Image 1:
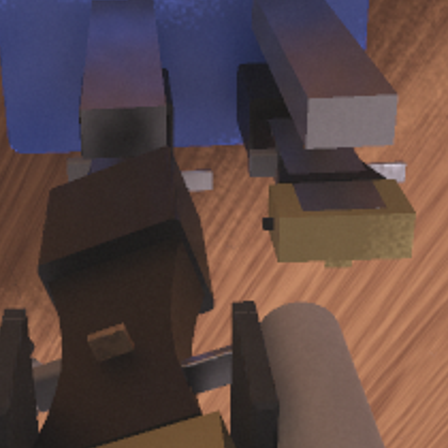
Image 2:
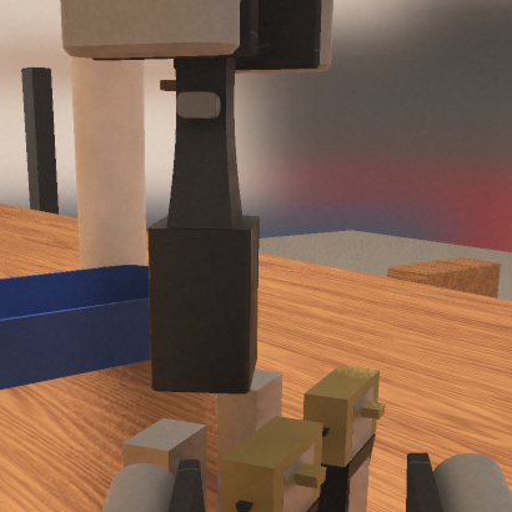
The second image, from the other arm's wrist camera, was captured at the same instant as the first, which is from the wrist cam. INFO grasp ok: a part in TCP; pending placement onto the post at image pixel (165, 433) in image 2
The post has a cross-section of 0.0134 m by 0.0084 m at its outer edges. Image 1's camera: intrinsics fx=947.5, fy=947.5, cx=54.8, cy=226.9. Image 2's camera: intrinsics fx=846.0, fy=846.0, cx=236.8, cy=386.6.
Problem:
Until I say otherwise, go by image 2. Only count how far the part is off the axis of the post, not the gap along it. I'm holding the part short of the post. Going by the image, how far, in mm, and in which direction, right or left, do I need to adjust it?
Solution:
7 mm, left

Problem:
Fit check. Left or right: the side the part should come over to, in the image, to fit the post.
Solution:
Left

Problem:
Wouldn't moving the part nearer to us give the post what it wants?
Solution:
No

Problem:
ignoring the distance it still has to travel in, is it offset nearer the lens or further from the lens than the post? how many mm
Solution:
nearer the lens, 4 mm

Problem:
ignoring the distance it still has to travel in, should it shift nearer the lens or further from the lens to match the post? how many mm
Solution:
further from the lens, 4 mm
